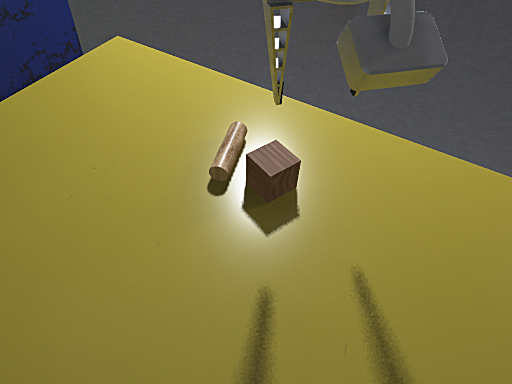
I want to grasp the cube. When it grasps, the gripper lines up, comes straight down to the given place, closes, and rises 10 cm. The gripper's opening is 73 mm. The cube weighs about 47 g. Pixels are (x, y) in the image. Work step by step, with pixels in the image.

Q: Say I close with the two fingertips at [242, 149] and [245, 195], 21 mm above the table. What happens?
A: Way in: clear.
The fingers overlap it by 21 mm from their tips.
They only catch its edge, so the first finger pushes it aside.
Answer: A finger catches its edge, and pushes it aside.
